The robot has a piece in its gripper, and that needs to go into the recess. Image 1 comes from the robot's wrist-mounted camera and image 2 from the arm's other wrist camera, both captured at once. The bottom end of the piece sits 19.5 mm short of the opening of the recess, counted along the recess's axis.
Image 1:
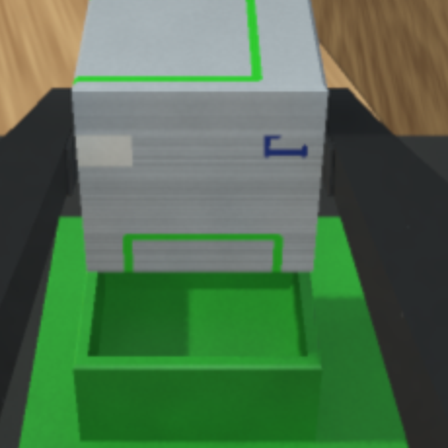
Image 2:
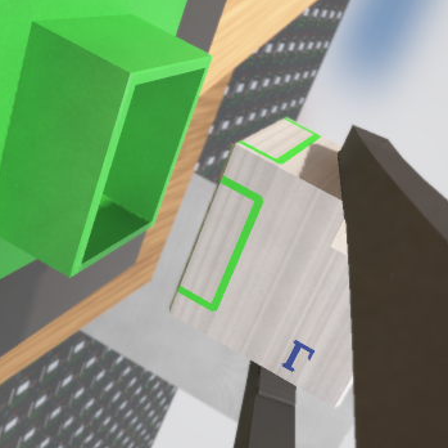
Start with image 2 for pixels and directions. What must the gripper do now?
It's lined up and straight, so guide it straight in.
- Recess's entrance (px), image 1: (197, 292)
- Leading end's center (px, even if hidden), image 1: (199, 215)
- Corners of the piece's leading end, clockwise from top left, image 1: (104, 166), (294, 166), (308, 271), (91, 271)
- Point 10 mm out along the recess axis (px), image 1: (197, 253)
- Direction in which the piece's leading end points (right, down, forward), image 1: [0.00, 0.86, 0.52]
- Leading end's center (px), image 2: (226, 210)
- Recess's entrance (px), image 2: (145, 163)
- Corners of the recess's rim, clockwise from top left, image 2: (135, 85), (205, 67), (152, 221), (80, 264)
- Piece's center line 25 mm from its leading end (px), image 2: (337, 271)
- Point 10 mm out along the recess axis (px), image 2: (187, 186)
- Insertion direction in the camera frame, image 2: [-0.87, -0.48, 0.12]
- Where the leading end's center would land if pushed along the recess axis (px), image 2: (143, 165)
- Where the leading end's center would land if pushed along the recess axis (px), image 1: (199, 293)
